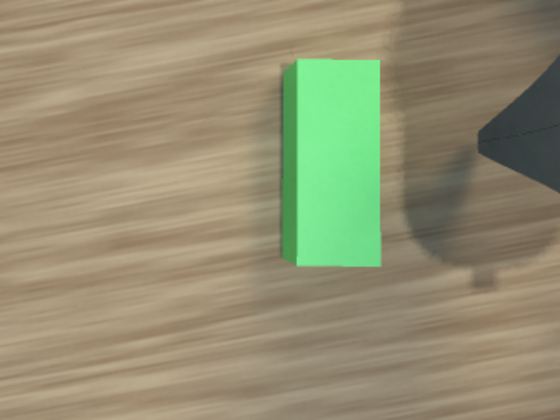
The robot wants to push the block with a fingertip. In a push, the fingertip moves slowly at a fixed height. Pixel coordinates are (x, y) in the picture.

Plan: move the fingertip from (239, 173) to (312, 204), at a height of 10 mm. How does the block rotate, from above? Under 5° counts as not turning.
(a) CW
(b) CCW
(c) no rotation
b
